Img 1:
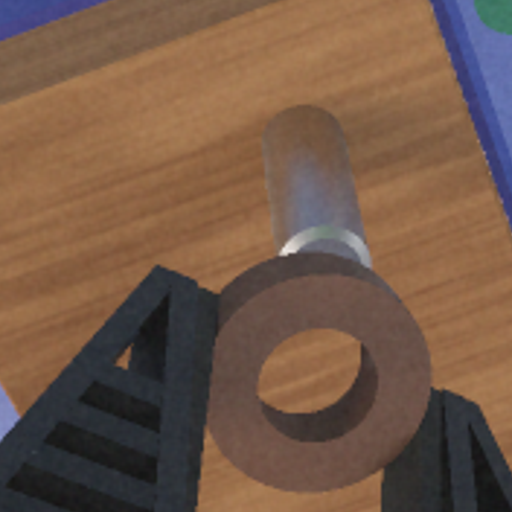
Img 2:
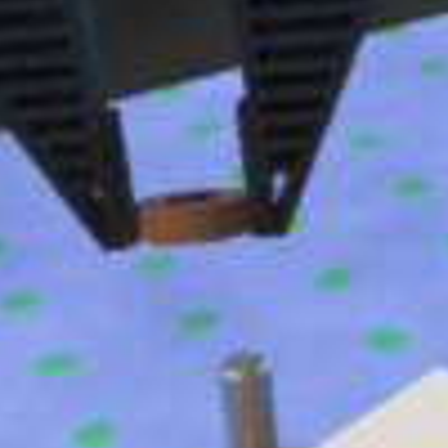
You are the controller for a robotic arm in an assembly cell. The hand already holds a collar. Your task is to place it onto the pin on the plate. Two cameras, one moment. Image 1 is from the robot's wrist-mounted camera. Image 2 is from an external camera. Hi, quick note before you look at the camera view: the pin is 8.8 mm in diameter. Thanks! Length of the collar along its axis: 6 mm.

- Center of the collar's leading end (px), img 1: (303, 358)
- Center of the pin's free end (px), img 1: (325, 271)
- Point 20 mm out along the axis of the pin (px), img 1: (345, 391)
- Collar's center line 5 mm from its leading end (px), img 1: (315, 381)
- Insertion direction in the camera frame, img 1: [-0.13, -0.58, 0.81]
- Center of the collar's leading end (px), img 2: (195, 235)
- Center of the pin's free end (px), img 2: (243, 362)
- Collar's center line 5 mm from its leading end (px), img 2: (192, 205)
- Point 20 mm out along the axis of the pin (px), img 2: (231, 252)
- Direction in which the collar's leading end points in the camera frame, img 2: [0.08, 0.99, 0.12]
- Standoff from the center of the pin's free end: 22.5 mm
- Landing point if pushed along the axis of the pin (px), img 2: (209, 357)
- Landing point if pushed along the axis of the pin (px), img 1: (284, 224)
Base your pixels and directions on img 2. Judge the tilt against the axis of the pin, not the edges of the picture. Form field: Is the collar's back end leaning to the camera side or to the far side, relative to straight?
The back end leans 14° to the far side.
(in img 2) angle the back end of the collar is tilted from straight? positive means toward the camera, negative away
-14°
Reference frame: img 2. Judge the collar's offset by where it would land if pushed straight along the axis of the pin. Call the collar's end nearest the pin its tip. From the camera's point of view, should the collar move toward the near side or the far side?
Toward the near side.
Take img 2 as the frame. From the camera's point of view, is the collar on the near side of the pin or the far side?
The far side.
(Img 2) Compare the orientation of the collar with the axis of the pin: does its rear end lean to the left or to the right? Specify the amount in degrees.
Right, 1°
